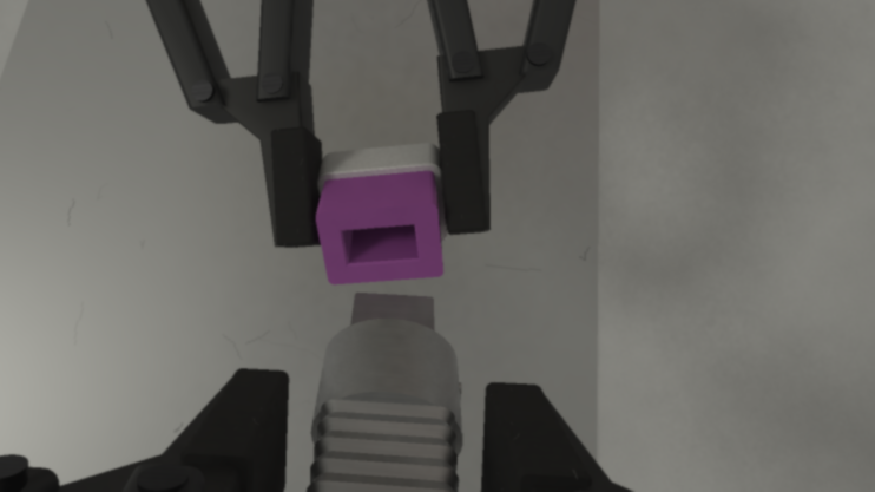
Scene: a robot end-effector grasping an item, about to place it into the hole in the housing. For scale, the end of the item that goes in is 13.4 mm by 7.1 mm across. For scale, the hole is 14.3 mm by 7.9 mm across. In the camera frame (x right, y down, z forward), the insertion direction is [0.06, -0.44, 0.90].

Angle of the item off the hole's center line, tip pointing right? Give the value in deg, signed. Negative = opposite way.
0.8
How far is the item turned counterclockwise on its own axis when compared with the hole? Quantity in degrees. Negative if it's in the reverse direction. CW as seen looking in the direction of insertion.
-8.7
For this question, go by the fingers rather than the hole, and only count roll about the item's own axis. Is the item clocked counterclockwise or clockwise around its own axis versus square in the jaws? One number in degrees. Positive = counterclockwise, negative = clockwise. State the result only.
0.0
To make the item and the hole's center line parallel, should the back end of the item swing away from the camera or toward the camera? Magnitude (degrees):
away, 0.7°
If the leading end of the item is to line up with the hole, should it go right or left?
left
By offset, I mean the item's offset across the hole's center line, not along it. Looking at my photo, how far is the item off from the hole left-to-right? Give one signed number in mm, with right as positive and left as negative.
+3.0 mm
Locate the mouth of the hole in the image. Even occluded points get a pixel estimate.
(380, 245)
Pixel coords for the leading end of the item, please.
(393, 310)
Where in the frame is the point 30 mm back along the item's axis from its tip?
(385, 456)
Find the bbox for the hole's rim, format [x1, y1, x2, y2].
[342, 225, 418, 264]
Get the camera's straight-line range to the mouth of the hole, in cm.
13.3 cm
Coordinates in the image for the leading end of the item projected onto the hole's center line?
(376, 307)
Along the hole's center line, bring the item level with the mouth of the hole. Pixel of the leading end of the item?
(395, 248)
